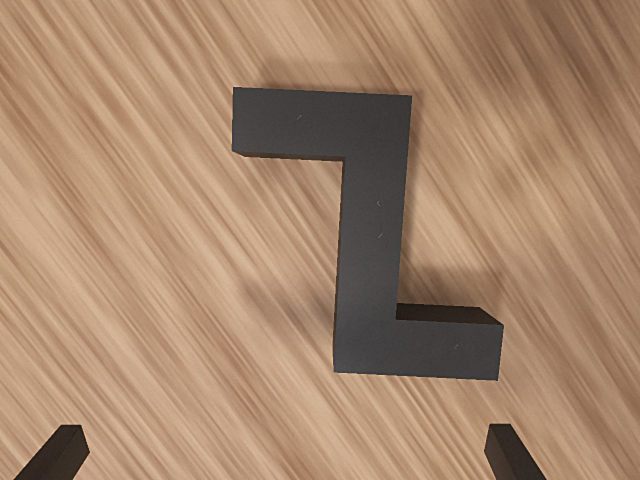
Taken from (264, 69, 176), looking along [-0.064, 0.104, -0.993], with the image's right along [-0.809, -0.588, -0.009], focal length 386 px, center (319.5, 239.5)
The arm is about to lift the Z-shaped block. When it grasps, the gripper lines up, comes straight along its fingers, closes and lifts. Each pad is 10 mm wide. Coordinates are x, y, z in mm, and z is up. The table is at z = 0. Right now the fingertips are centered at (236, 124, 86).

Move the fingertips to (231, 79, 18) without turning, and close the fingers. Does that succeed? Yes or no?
Yes
